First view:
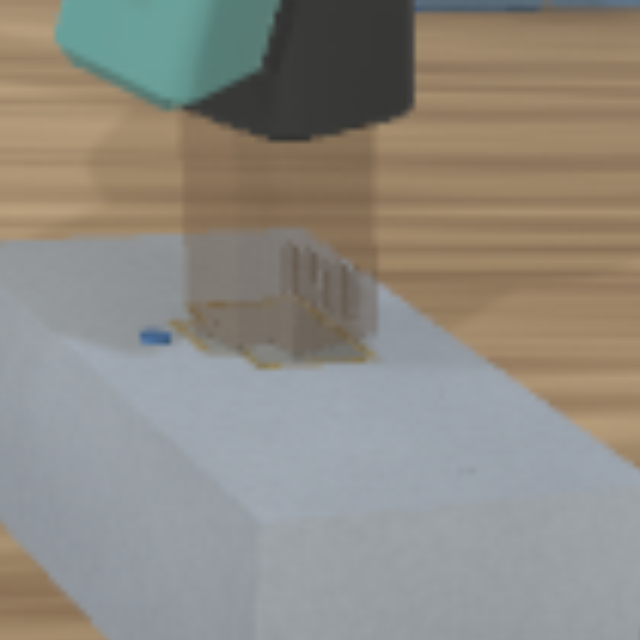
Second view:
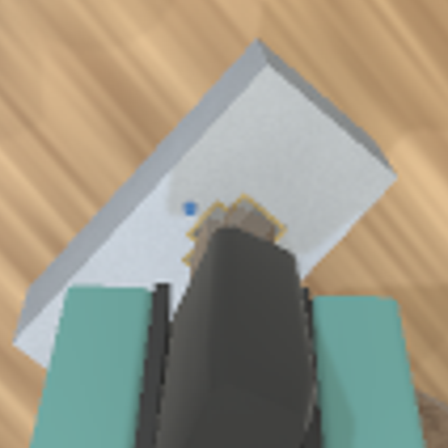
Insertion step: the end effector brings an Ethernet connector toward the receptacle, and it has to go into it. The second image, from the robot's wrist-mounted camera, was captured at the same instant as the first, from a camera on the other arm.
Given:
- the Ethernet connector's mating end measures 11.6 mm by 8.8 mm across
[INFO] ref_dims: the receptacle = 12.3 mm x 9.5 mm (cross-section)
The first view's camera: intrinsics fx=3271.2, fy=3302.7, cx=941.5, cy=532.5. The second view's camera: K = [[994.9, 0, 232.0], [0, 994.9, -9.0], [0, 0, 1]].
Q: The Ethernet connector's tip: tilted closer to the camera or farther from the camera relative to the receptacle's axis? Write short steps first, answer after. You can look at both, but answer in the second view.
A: If it were straight, the Ethernet connector would be seen about 25° from end-on
It's seen about 22° from end-on
Its back end leans 25 - 22 = 3° closer to the camera, so its tip points farther from the camera
Answer: farther
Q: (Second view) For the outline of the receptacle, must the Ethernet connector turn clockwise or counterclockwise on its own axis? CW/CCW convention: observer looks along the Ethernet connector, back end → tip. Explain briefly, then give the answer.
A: Across its tip, its midline runs from (207, 234) to (262, 259)
Matched to the receptacle, that would run from (212, 227) to (257, 266)
So it's rolled about 17° counterclockwise
Answer: clockwise
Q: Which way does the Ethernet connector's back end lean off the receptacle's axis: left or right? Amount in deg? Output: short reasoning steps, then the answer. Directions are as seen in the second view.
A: Tip at (235, 246)
30 mm back along its center line: (234, 348)
If it were straight, that would be at (253, 360)
The difference has a component of 16.7 px left
At about 8.77 px/mm, that's 16.7 / 8.77 = 1.9 mm
Its back end leans asin(1.9 / 30) = 4° that way, so its tip points right
Answer: left, 4°
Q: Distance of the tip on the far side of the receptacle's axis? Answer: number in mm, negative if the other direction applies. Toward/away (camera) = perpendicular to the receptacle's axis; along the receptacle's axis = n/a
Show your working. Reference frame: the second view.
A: The second view: tip at (235, 246), receptacle at (234, 244)
The first view: tip at (281, 323), receptacle at (280, 332)
Let g be the gap along the axis, d the offset away from the second view's camera, and s the offset to the right in the second view
s ≈ 0.0 mm
In the second view it looks 0.3 mm out along the axis: 0.42 g + 0.91 d = 0.3
In the first view it looks 0.6 mm out along the axis: 0.95 g - 0.08 d + 0.29 s = 0.6
Solving: g = 0.6 mm, d = 0.0 mm
Answer: 0.0
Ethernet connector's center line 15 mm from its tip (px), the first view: (276, 103)
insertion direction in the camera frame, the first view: [-0.12, 0.93, 0.34]
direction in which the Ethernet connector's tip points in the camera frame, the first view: [-0.05, 0.92, 0.40]
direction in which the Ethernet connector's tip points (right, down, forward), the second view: [0.00, -0.13, 0.99]
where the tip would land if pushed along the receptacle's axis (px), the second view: (234, 245)
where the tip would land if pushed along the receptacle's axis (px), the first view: (281, 332)
